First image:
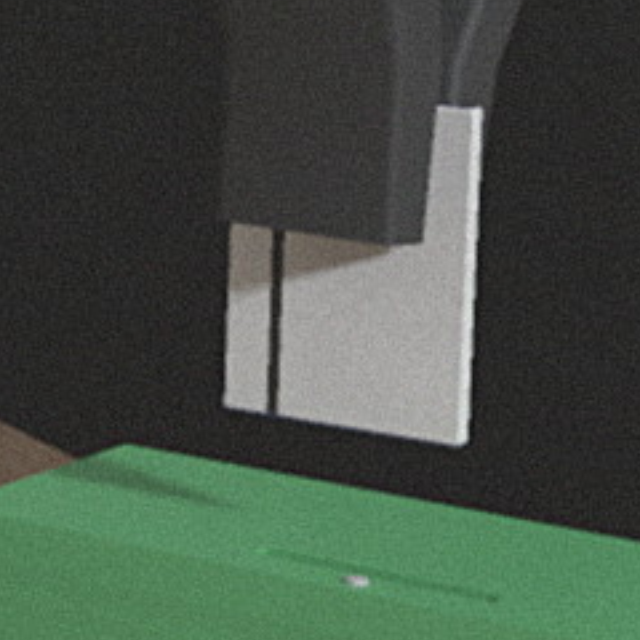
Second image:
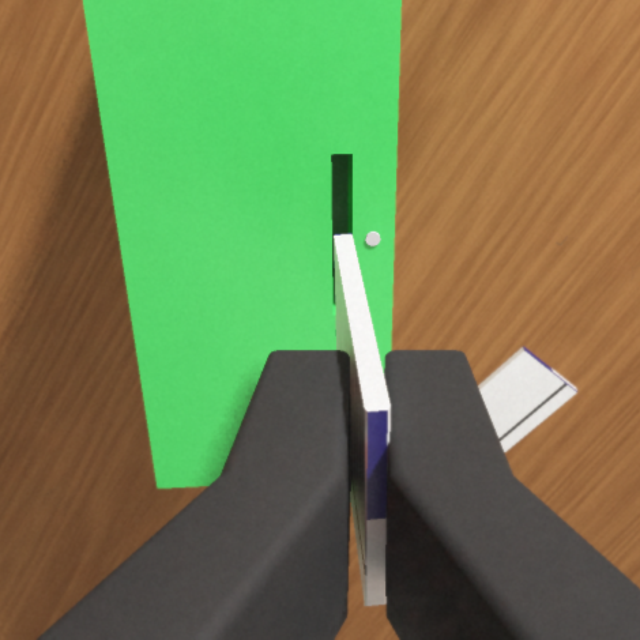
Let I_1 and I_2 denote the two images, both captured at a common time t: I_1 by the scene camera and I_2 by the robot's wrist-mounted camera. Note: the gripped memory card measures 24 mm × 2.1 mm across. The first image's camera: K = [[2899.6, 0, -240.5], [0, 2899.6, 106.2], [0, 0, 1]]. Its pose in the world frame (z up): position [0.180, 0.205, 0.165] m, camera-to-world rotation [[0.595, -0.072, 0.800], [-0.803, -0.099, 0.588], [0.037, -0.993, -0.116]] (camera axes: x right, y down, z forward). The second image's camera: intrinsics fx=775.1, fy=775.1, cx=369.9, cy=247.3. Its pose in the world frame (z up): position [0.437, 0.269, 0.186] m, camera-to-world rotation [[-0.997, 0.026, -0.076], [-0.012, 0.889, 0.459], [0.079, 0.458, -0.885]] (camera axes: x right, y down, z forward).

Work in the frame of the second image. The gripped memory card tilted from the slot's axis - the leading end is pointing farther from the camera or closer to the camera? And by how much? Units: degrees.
closer, 0.5 deg
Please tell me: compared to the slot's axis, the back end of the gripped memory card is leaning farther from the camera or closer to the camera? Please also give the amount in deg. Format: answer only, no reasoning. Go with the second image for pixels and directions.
farther, 0.5 deg
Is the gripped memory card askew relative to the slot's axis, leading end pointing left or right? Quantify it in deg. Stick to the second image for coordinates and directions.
left, 2.3 deg
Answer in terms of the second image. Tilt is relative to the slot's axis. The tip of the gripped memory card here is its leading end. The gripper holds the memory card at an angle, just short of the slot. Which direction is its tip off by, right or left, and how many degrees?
Left, 2.3 degrees
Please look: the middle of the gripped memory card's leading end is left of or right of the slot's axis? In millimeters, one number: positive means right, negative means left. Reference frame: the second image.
-0.8
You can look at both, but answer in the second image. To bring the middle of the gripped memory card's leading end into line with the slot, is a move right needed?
yes
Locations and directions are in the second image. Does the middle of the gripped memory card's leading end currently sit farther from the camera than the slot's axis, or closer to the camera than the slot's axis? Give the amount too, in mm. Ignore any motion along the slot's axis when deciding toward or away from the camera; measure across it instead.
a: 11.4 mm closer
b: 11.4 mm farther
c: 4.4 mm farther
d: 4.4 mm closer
c
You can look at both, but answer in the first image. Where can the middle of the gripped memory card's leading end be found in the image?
[343, 426]
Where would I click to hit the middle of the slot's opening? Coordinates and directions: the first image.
[375, 573]
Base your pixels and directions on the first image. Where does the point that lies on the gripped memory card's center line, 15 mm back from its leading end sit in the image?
[349, 273]
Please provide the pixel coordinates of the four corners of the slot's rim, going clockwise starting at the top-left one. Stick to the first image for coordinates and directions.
[252, 552], [265, 546], [504, 596], [492, 602]
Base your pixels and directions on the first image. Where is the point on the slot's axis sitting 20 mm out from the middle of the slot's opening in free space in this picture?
[388, 368]
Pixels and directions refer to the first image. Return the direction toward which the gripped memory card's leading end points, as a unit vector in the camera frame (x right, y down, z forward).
[-0.01, 0.99, 0.15]
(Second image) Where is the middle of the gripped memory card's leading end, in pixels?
[343, 319]
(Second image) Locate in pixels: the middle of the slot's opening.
[342, 238]
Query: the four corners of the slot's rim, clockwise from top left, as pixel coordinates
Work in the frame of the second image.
[331, 154], [352, 153], [352, 314], [333, 315]
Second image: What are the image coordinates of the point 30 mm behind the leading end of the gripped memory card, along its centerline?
[373, 498]
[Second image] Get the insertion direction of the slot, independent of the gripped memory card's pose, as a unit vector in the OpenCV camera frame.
[-0.08, -0.46, 0.89]
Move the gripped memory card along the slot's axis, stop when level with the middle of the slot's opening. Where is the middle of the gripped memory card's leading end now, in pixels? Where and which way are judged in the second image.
[339, 267]
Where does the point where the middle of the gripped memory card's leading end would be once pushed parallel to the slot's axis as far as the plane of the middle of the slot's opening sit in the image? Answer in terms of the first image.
[334, 563]
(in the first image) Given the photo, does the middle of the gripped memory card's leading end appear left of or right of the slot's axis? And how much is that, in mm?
left, 3.9 mm
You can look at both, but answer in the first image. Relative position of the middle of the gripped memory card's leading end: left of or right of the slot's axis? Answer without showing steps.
left
